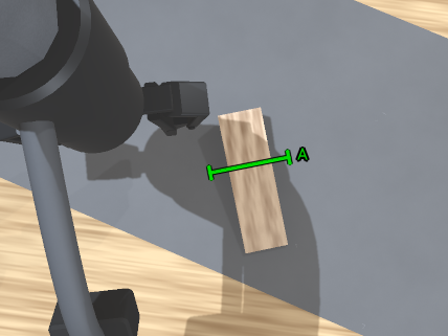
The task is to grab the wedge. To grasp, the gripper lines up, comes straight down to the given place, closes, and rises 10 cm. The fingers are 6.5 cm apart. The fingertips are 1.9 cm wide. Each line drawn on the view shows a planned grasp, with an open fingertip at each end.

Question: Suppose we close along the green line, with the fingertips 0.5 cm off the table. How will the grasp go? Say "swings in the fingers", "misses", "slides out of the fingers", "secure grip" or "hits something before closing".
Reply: secure grip
